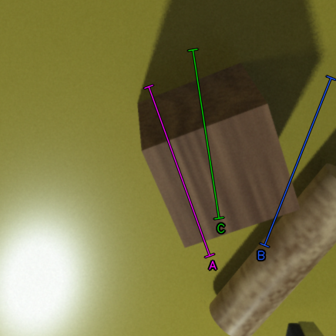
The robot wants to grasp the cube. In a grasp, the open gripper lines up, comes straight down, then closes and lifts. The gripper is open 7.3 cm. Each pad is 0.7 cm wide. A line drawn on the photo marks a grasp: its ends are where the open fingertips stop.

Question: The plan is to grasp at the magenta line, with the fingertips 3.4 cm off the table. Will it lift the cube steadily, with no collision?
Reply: Yes.
